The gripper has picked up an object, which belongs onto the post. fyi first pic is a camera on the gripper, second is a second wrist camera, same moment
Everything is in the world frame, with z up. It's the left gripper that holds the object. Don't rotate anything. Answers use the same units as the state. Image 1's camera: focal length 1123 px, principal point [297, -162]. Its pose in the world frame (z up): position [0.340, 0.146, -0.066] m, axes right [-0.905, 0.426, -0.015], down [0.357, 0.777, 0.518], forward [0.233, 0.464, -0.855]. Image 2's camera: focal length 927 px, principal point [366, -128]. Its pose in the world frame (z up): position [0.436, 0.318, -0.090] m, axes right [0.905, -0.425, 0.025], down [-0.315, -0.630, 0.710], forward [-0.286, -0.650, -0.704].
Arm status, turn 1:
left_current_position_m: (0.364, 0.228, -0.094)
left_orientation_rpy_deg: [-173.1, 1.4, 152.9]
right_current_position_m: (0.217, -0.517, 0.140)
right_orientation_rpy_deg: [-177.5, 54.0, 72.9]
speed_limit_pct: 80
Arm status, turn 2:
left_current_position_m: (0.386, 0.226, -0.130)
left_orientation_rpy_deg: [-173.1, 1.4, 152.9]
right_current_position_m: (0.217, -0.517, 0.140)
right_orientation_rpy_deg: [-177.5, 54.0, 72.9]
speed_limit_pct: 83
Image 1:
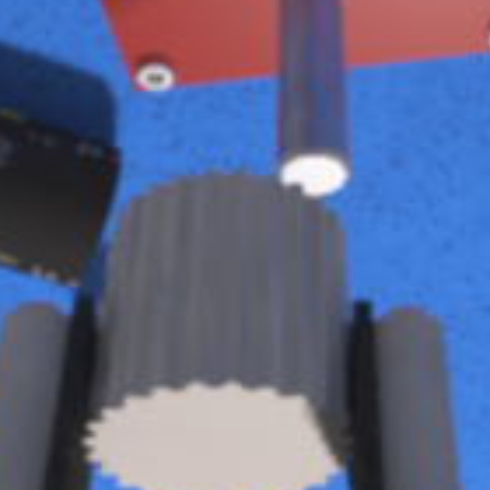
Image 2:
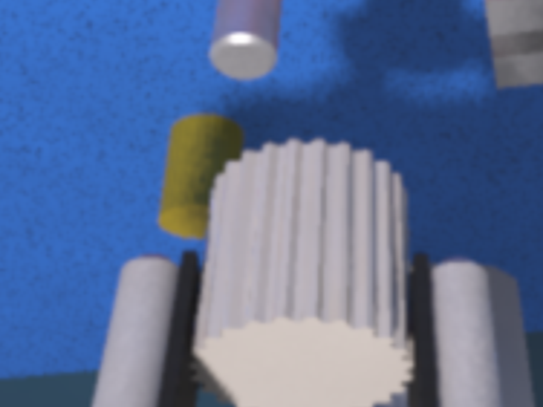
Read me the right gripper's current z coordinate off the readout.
0.140

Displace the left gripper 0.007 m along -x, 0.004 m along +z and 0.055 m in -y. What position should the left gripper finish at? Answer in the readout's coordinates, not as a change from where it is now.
(0.379, 0.171, -0.126)
